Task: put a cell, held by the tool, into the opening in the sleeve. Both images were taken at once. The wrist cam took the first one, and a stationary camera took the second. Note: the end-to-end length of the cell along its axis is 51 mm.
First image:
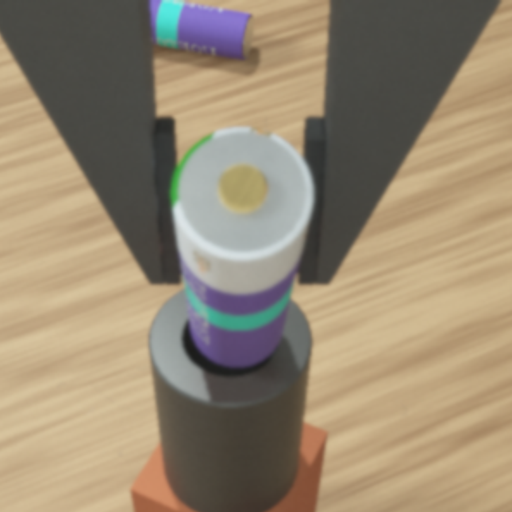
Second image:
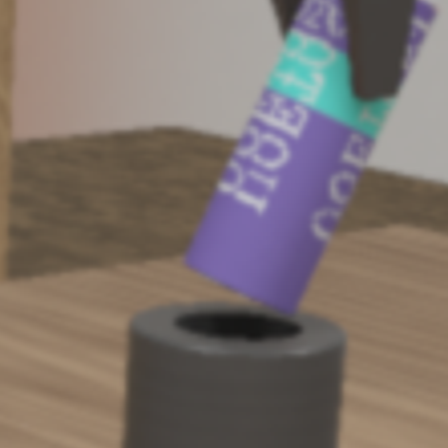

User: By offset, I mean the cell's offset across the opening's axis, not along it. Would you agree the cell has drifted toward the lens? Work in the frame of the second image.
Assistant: No
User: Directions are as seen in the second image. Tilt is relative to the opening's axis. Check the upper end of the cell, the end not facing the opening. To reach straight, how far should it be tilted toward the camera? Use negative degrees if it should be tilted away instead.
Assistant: 9°
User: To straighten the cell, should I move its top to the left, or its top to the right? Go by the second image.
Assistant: Top to the left
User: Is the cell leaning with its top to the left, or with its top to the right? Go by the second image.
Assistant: Top to the right
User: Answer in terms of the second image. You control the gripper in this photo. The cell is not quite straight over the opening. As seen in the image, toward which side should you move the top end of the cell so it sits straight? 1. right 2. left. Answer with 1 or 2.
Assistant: 2
